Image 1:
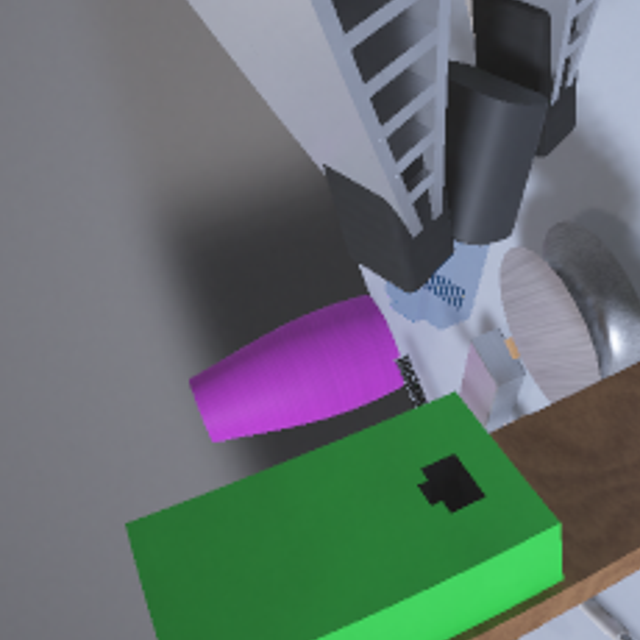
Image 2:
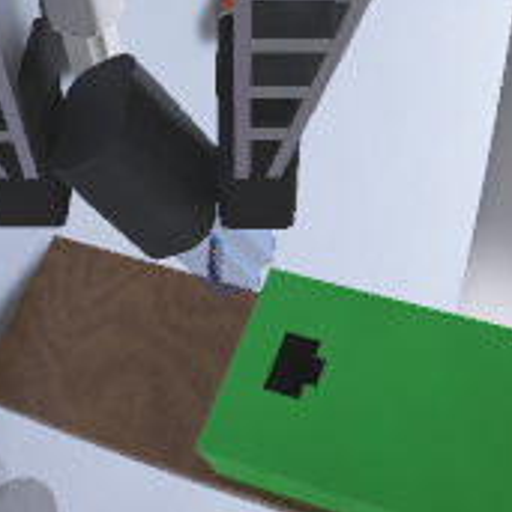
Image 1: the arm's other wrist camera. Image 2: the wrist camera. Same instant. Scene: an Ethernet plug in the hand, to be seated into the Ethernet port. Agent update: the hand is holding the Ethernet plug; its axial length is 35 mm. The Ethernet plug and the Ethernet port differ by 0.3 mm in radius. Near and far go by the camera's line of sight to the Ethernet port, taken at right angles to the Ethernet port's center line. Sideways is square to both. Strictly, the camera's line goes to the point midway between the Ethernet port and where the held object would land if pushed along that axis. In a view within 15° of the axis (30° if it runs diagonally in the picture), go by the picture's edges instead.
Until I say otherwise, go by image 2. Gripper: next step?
Swing the Ethernet plug's back end 16° right and 14° closer to the camera, pivoting on its tip. Roll it 22° clockwise, as seen from its back end. Move the Ethernet plug 0.5 mm right. Then guide it straight in.
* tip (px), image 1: (426, 306)
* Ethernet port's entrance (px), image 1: (452, 482)
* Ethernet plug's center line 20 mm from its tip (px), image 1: (457, 184)
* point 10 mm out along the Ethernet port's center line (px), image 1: (446, 447)
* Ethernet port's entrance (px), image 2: (292, 364)
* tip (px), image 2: (242, 260)
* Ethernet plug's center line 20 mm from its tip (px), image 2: (163, 181)
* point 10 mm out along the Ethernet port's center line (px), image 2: (283, 344)
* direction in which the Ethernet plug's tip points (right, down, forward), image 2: [0.52, 0.56, 0.64]
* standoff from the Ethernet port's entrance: 41.3 mm
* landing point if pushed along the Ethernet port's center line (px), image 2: (288, 363)
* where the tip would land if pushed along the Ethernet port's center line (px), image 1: (456, 480)

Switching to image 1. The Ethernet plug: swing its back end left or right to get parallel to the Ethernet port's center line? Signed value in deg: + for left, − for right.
+20

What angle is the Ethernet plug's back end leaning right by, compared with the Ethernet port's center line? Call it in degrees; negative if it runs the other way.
+20

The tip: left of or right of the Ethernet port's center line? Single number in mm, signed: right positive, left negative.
+0.7
